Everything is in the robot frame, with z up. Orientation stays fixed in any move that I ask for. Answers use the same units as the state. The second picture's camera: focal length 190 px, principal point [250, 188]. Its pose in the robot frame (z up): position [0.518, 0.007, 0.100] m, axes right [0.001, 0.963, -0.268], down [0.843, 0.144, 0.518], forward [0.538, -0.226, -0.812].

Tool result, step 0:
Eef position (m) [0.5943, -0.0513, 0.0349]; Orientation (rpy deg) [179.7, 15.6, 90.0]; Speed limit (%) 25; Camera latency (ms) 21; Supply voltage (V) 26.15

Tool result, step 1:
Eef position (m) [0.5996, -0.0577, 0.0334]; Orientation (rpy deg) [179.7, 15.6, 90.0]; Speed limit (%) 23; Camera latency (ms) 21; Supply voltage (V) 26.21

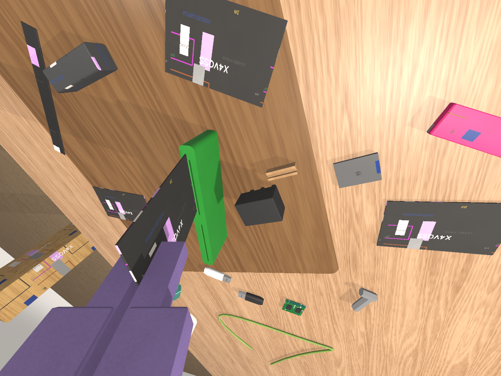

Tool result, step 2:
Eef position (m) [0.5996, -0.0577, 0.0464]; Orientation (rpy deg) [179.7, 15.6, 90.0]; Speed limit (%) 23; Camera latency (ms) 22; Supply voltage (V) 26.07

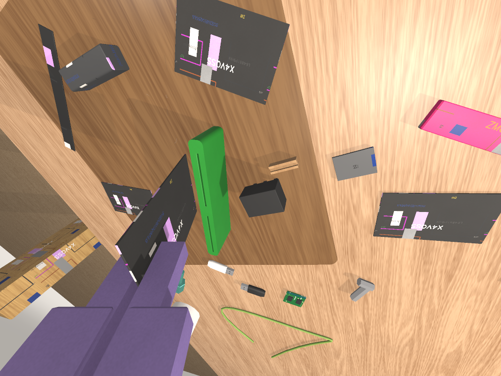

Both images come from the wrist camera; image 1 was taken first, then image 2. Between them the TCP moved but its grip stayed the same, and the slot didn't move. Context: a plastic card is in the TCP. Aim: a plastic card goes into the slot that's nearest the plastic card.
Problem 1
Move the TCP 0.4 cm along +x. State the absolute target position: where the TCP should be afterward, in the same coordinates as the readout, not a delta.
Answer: [0.6036, -0.0577, 0.0464]
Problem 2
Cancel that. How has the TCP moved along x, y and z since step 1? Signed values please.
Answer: [0.0000, 0.0000, 0.0130]
